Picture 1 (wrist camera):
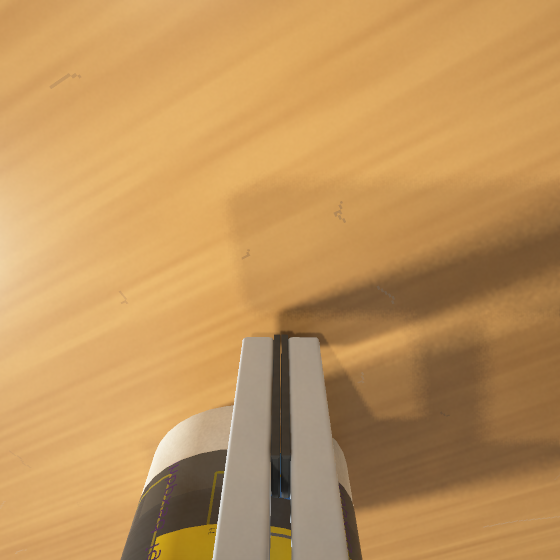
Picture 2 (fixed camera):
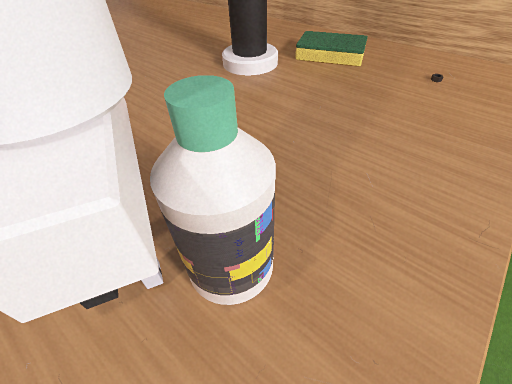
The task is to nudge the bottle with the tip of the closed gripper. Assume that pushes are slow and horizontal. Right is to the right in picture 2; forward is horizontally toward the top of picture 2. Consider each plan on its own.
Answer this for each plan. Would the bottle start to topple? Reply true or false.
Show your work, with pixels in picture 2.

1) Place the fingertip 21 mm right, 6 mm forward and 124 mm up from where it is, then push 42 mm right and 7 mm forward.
Center of mass: (222, 216)
Path: (120, 115) to (224, 103)
The push is 129 mm up, and the edge of the base is 31 mm past the center of mass.
Tipping takes table friction over about 0.2, and most tables have more.
Answer: true

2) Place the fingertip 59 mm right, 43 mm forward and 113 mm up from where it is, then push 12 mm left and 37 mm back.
Center of mass: (222, 216)
Path: (223, 95) to (188, 137)
The push is 118 mm up, and the edge of the base is 31 mm past the center of mass.
Tipping takes table friction over about 0.3, and most tables have more.
Answer: true
